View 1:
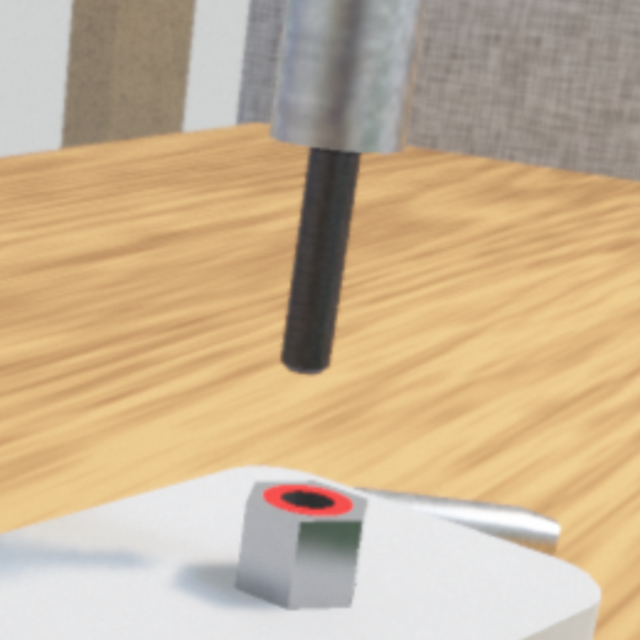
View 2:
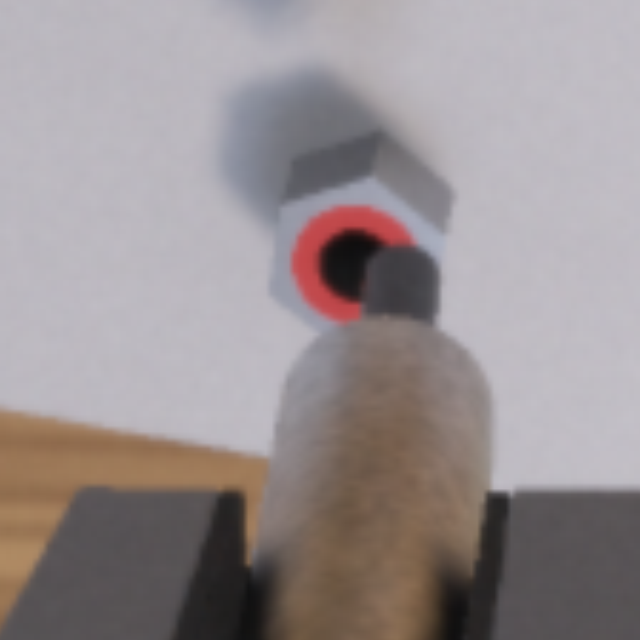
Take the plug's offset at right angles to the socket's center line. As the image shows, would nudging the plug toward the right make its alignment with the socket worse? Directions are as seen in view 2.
Yes
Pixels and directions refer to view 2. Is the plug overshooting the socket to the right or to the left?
right
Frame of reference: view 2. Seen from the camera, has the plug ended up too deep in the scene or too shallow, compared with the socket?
Too shallow
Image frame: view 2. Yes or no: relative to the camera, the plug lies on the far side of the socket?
No
